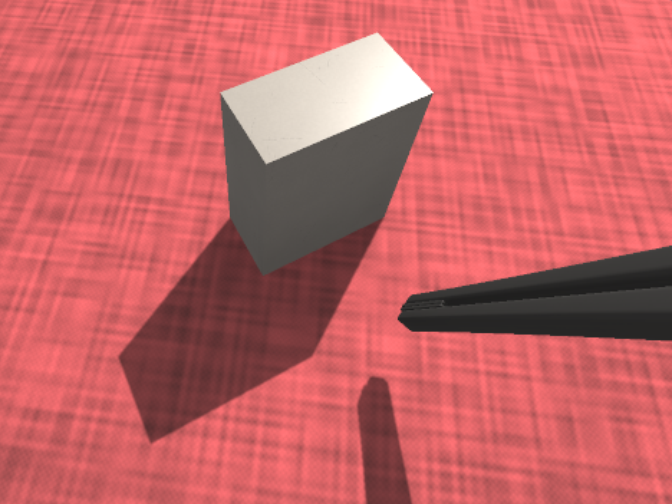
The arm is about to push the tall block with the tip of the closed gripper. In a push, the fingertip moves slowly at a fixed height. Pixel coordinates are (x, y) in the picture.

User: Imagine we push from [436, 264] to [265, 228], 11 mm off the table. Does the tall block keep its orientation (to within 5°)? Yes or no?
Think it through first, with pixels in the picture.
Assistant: In the picture, it goes mostly left.
The center of mass is at [315, 164]. Projected to the push's height, it's at [309, 202].
The push's line passes below the center of mass.
Pushing left, below the center of mass, turns it clockwise.
Answer: No
